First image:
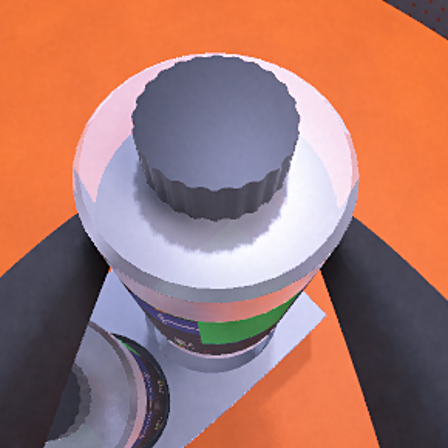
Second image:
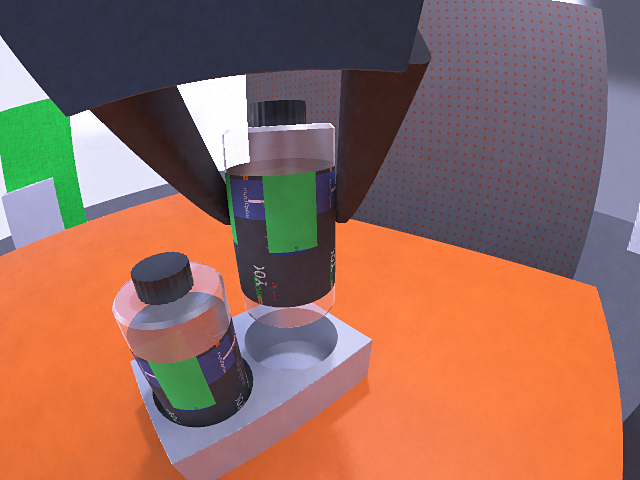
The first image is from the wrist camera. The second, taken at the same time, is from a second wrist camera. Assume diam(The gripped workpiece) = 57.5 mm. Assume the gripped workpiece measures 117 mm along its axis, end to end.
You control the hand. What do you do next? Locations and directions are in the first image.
It's lined up and straight, so slide it straight in.
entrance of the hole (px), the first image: [211, 305]
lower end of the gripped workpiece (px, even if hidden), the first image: [215, 289]
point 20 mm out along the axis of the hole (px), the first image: [211, 295]
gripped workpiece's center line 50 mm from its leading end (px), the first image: [215, 248]
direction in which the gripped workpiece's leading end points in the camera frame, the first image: [0.00, 0.37, 0.93]
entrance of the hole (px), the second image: [290, 335]
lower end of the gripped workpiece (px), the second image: [289, 300]
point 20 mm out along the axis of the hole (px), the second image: [288, 313]
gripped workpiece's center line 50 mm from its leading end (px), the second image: [283, 226]
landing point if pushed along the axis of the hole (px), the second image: [292, 335]
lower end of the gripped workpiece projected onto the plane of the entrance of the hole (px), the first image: [214, 305]
